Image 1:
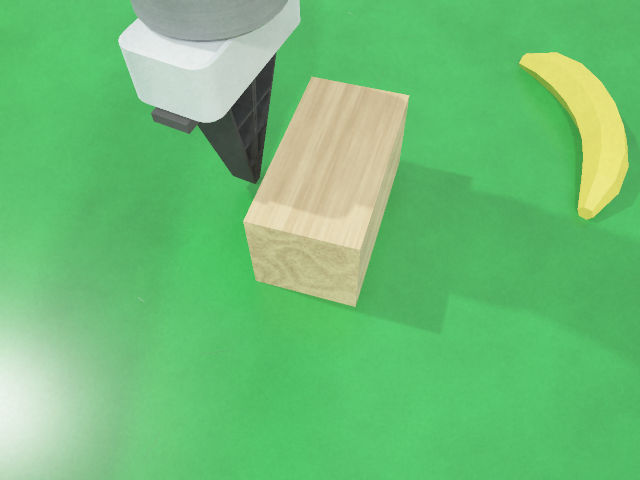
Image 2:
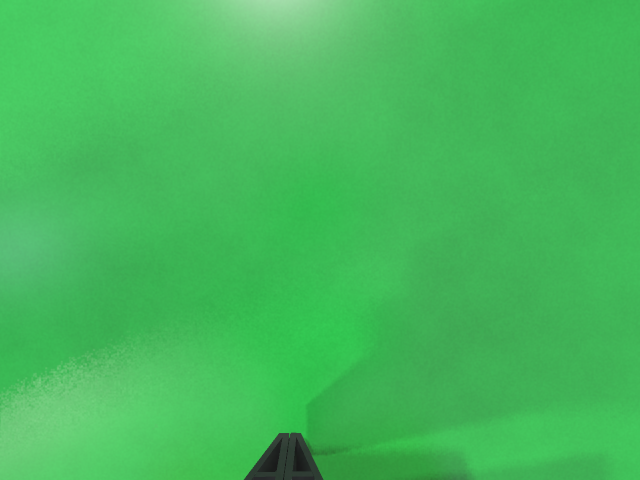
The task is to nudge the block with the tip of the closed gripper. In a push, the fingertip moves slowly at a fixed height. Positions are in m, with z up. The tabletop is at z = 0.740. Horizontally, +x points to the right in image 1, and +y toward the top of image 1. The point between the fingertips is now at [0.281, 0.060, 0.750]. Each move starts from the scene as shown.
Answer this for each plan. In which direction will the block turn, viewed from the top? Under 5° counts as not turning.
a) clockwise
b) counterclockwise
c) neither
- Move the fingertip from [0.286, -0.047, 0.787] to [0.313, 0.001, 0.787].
c
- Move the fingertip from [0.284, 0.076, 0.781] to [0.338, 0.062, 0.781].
a
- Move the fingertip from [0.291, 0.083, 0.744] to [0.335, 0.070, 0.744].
a
